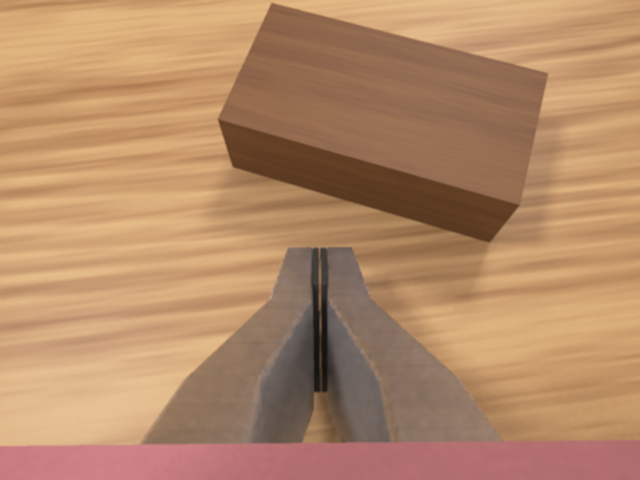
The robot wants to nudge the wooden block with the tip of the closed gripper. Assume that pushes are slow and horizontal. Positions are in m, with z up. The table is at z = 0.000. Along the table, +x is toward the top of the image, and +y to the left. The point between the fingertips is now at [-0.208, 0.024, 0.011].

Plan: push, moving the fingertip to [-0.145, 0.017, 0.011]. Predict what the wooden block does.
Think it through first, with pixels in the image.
The push goes from [320, 299] to [347, 52].
In the image, it goes mostly up.
The center of mass is at [380, 123].
The push's line passes left of the center of mass.
Pushing up, left of the center of mass, turns it clockwise.
Answer: It slides, and turns clockwise by about 50° (seen from above).

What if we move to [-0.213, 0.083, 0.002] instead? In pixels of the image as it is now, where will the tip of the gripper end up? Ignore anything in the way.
[52, 333]
